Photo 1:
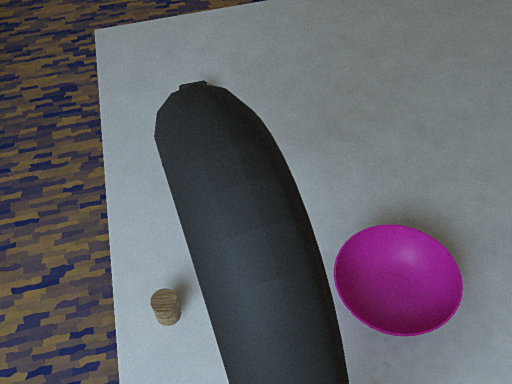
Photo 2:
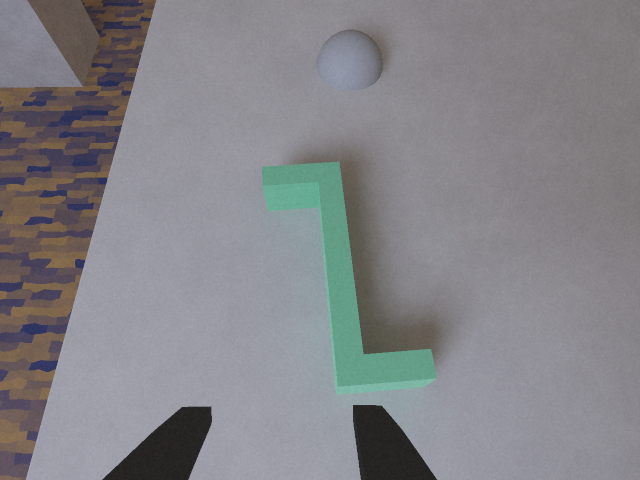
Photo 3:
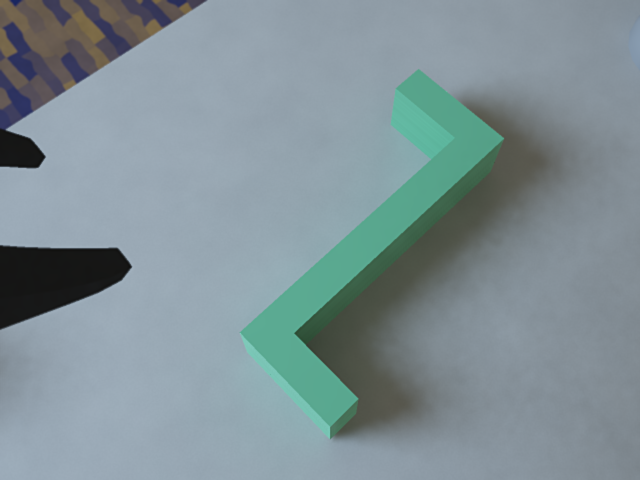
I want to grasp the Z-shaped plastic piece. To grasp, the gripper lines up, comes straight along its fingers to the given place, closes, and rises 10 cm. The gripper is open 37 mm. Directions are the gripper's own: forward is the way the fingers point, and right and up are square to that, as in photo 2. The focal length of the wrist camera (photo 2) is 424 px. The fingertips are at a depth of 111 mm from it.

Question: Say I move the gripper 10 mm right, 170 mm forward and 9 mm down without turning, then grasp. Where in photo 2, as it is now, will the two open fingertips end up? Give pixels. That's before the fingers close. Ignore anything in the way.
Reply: (292, 286) and (348, 286)

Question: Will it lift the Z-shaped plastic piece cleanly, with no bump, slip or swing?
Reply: No

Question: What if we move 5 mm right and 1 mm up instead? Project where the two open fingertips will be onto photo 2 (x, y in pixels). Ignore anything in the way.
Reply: (231, 408) and (373, 407)
